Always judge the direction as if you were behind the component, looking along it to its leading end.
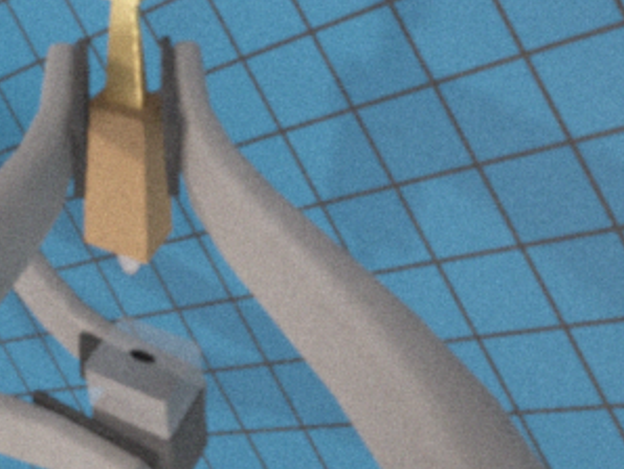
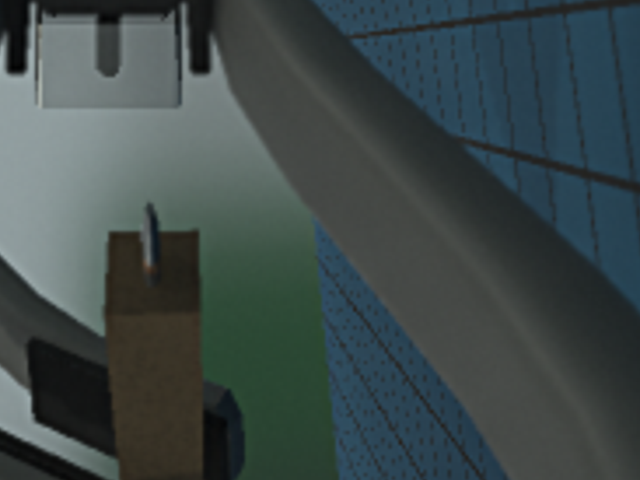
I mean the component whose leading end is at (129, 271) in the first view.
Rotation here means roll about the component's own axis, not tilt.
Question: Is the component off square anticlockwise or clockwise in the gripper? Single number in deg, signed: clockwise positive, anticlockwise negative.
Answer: +29
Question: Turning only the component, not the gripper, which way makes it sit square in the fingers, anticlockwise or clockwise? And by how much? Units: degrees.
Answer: Anticlockwise, 29 deg
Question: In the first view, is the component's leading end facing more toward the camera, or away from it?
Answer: Away
